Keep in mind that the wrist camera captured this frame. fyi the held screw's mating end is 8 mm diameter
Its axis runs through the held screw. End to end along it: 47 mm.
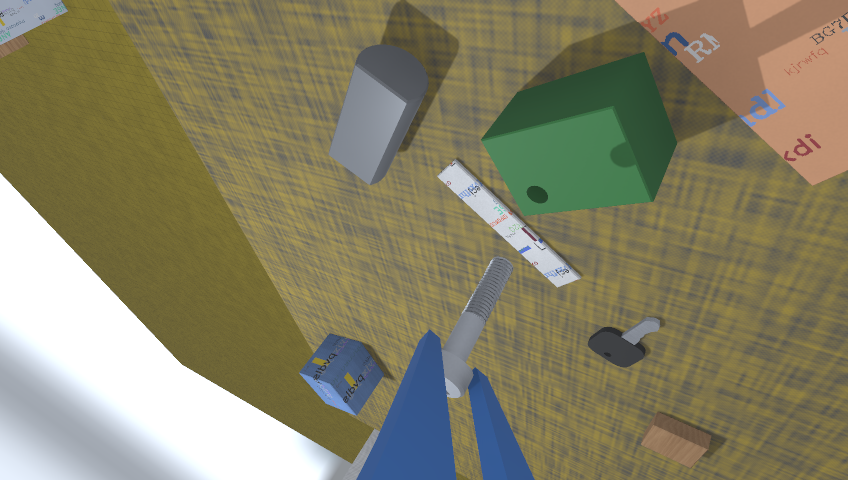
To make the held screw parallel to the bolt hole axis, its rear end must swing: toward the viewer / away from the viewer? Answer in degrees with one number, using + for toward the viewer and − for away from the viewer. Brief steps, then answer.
If it were straight, the held screw would be seen about 55° from end-on
It's seen about 55° from end-on
Its rear end leans 55 - 55 = 0°
Final answer: 0
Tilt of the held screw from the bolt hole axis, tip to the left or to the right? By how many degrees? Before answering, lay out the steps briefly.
Tip at (502, 264)
30 mm back along its center line: (463, 336)
If it were straight, that would be at (460, 334)
The difference has a component of 3.8 px to the right
At about 3.39 px/mm, that's 3.8 / 3.39 = 1.1 mm
Its rear end leans asin(1.1 / 30) = 2° that way, so its tip points to the left
Final answer: left, 2 degrees
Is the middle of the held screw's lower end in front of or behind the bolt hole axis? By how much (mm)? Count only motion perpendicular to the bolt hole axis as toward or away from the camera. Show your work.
Tip at (502, 264), bolt hole at (537, 194)
Gap along the axis ≈ 36.3 mm
Pushed straight in, it lands at (543, 195)
Its miss has a component of 2.6 px toward the viewer
Scale that way ≈ 1.91 px/mm
Offset = 2.6 / 1.91 = 1.4 mm
Final answer: in front, 1.4 mm
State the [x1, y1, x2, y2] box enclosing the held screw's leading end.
[492, 256, 513, 272]
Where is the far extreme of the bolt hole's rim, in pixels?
(533, 201)
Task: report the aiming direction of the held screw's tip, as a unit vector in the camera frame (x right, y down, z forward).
[0.47, -0.70, 0.54]
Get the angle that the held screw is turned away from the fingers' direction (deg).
50 degrees
